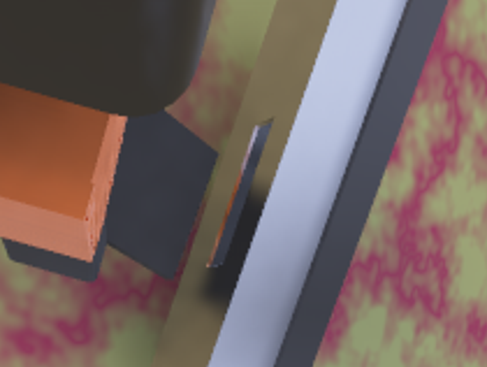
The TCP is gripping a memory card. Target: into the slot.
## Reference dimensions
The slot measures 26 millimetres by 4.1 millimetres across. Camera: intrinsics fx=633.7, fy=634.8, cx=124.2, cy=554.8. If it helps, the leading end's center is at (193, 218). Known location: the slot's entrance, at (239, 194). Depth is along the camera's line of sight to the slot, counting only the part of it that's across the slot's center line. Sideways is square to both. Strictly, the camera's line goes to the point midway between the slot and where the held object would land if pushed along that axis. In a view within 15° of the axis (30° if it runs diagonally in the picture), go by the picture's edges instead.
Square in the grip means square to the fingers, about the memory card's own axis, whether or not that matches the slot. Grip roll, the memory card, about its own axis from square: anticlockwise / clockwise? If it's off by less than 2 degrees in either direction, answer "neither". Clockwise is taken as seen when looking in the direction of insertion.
Clockwise
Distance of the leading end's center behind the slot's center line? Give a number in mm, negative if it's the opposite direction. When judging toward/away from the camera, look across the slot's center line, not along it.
3.8
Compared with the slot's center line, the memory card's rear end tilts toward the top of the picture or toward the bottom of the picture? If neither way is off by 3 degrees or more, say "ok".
ok
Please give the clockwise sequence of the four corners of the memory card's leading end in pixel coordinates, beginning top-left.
(212, 156), (219, 153), (173, 280), (167, 280)
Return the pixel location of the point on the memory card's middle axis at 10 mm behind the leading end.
(152, 190)
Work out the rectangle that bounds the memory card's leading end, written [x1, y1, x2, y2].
[167, 153, 219, 280]
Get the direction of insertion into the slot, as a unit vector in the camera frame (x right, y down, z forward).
[0.80, 0.22, 0.55]
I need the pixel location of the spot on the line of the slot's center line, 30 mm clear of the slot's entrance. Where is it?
(106, 92)
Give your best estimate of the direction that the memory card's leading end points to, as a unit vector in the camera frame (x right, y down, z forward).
[0.80, 0.22, 0.55]
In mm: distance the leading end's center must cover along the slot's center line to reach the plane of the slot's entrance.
3.6 mm
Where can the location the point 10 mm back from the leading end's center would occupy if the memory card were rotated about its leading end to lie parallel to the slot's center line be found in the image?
(152, 190)
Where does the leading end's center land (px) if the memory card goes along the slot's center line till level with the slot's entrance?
(207, 228)
